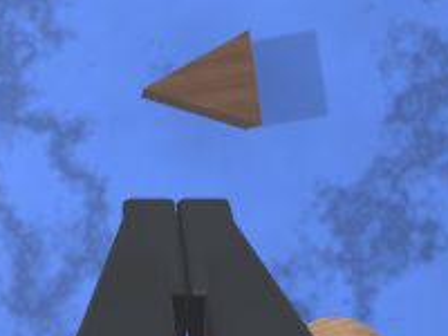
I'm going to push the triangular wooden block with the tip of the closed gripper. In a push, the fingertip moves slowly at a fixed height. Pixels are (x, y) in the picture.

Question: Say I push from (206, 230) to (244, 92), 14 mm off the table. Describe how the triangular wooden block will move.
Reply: It slides, and turns counterclockwise by about 40° (seen from above).
